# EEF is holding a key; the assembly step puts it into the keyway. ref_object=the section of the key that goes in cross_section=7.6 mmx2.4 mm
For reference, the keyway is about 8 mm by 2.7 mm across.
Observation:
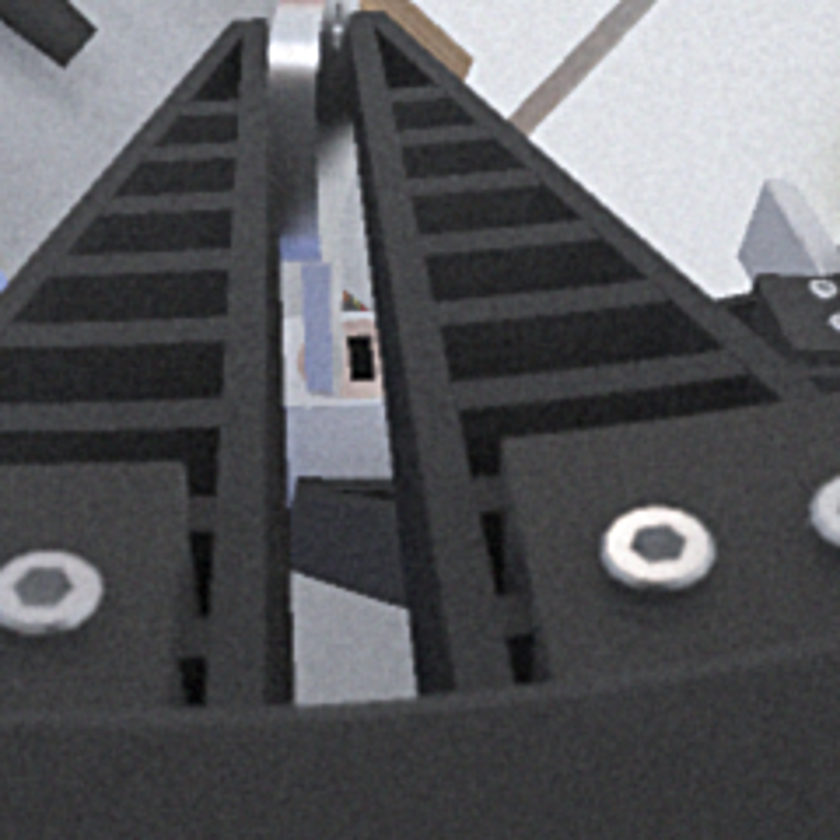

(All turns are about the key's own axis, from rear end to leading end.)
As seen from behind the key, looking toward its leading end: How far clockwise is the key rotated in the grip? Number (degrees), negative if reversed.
11
